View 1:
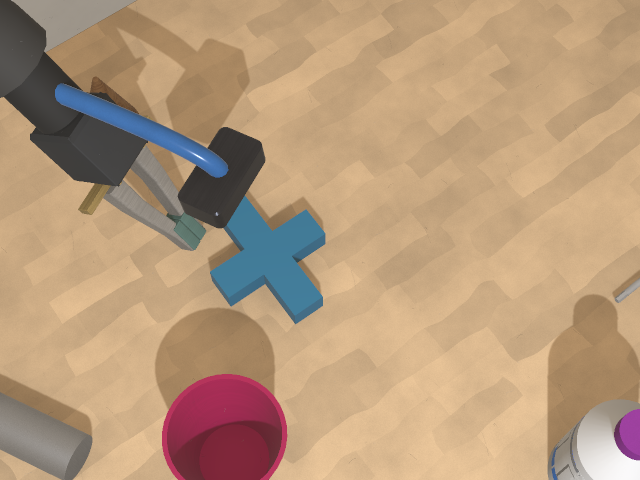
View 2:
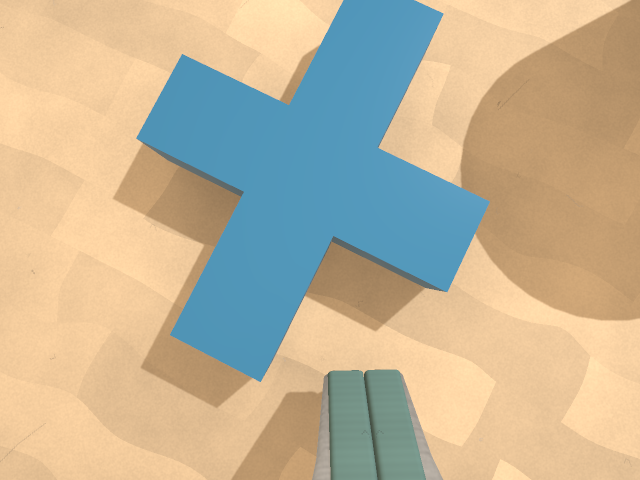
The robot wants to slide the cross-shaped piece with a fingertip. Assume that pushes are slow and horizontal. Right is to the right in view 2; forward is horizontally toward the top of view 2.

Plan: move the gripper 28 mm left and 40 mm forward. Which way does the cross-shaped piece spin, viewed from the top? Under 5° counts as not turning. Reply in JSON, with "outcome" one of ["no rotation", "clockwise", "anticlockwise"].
{"outcome": "clockwise"}

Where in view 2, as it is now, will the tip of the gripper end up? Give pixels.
(267, 253)

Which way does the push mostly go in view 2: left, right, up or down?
up

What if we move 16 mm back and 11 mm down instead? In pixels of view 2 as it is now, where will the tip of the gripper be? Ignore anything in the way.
(359, 433)

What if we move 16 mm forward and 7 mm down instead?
(360, 333)

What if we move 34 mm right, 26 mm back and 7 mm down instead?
(476, 473)
